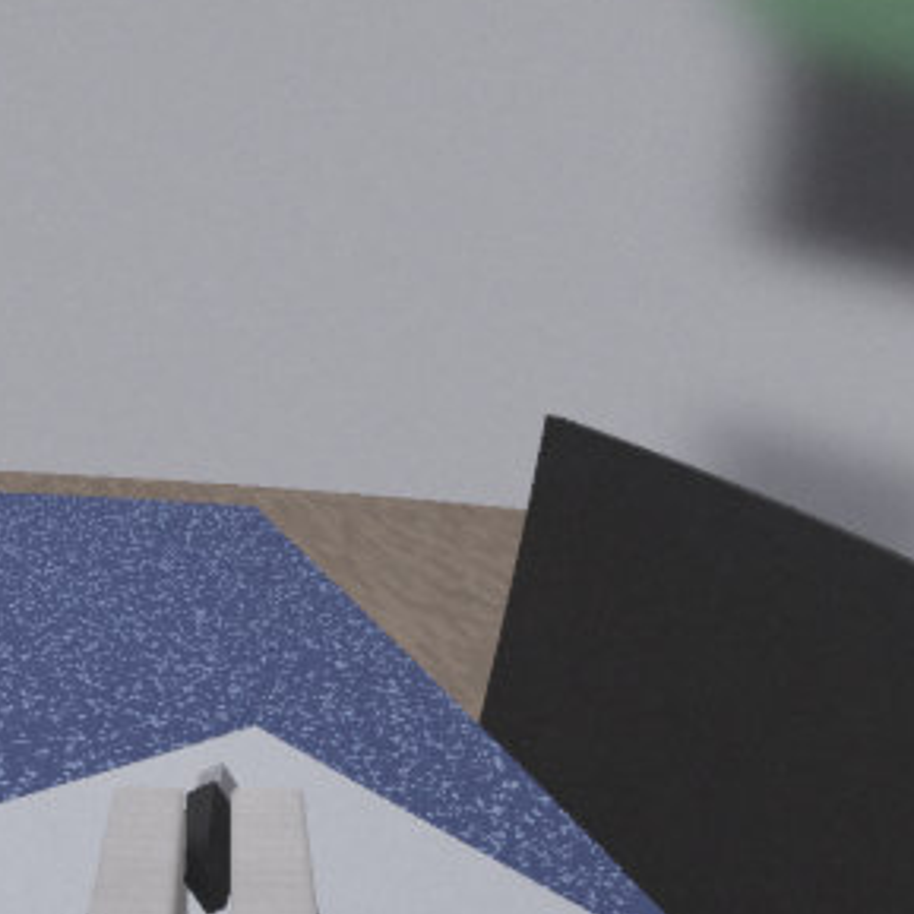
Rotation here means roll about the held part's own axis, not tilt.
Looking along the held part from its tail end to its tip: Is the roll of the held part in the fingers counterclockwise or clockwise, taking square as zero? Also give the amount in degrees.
counterclockwise, 29°
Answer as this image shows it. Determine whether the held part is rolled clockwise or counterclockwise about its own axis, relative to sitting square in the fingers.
counterclockwise
